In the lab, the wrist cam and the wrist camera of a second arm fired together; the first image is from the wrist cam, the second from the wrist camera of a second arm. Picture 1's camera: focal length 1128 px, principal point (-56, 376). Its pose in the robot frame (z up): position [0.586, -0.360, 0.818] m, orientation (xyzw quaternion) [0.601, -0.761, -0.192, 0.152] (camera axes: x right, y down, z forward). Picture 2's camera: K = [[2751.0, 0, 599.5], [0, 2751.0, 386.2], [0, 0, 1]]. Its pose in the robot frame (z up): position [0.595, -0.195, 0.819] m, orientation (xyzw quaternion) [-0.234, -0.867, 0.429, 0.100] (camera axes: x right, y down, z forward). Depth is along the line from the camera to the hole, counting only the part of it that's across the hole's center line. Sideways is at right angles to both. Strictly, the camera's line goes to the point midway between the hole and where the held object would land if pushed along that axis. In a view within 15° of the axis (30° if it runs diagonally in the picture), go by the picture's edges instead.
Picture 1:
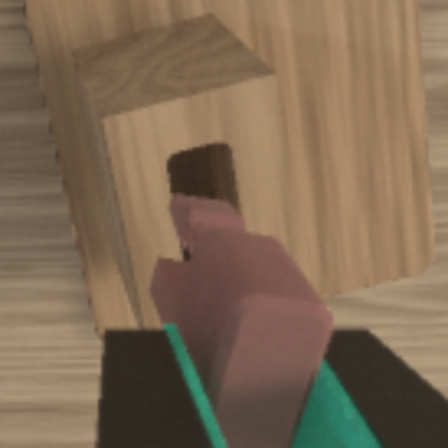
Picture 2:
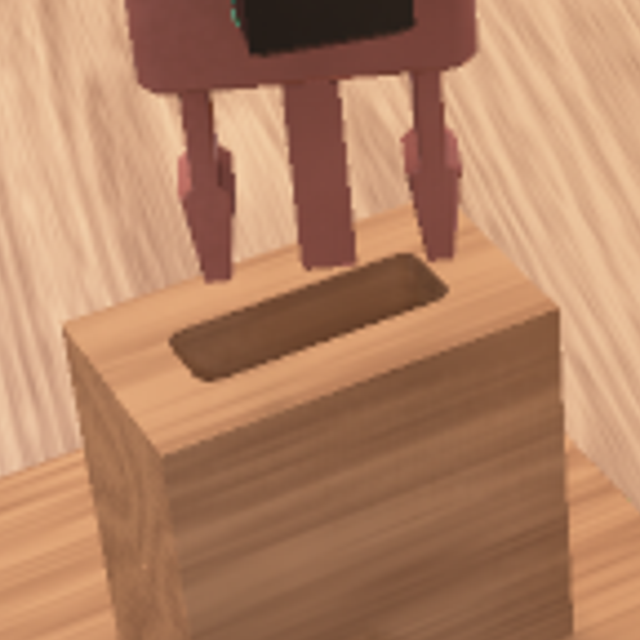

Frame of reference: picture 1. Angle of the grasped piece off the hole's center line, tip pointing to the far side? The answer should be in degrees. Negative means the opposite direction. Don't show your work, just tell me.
0
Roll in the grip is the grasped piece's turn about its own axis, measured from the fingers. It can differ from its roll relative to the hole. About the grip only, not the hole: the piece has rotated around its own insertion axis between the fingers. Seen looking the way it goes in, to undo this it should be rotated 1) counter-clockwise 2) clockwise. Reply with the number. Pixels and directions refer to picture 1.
1
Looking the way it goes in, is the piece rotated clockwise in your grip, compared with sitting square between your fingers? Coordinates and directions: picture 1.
Yes
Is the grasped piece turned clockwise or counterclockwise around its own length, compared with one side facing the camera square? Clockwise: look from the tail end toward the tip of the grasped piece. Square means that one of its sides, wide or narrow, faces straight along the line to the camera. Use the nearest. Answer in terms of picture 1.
Clockwise
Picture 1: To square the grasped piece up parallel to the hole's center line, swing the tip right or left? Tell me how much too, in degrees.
0 degrees
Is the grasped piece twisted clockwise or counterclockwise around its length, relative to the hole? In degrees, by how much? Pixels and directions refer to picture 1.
Clockwise, 23 degrees
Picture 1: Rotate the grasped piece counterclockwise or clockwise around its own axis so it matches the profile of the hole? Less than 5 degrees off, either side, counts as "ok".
Counterclockwise
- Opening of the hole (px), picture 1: (211, 233)
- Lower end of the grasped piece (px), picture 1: (179, 276)
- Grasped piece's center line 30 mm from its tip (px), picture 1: (232, 391)
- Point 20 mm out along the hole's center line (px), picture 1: (246, 294)
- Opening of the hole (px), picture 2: (309, 315)
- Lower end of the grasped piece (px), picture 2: (327, 247)
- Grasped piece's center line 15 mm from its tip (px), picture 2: (311, 97)
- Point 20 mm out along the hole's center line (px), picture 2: (288, 125)
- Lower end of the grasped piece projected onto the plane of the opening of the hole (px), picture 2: (338, 352)
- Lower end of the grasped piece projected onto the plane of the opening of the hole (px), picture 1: (164, 243)
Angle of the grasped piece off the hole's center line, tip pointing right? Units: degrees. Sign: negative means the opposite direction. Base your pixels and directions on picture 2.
0
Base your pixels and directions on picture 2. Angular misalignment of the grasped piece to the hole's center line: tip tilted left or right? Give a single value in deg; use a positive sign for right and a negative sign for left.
0
